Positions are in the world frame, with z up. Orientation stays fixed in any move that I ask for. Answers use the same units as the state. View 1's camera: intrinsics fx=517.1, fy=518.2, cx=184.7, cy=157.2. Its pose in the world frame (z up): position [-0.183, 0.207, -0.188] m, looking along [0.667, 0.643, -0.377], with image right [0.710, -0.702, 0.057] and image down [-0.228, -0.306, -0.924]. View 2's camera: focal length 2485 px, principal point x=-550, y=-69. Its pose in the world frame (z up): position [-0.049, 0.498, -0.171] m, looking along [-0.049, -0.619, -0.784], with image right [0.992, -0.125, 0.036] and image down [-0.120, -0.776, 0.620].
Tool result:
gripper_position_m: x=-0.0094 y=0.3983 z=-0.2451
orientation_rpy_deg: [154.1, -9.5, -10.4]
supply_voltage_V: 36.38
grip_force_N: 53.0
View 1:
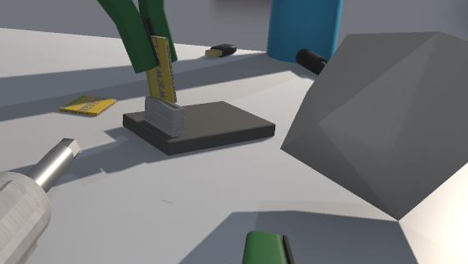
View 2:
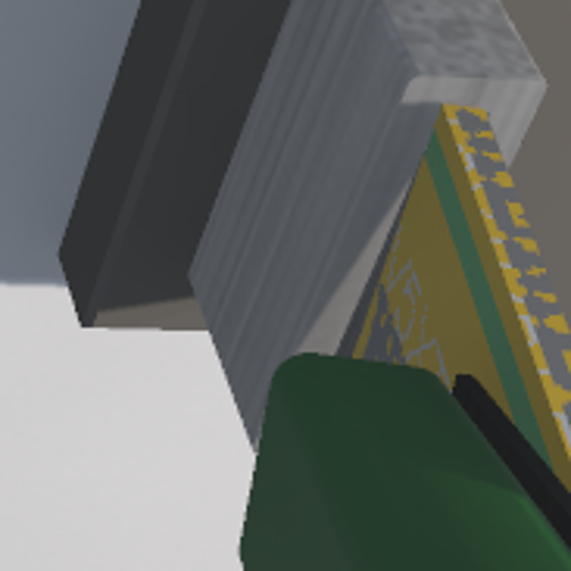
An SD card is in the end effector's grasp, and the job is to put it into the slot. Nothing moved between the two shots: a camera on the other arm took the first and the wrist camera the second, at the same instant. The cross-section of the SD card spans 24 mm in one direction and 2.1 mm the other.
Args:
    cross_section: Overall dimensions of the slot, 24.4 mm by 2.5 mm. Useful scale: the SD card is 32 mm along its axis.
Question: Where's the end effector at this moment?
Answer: x=-0.0094 y=0.3983 z=-0.2451
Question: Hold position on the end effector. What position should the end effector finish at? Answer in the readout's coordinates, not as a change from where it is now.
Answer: x=-0.0094 y=0.3983 z=-0.2451
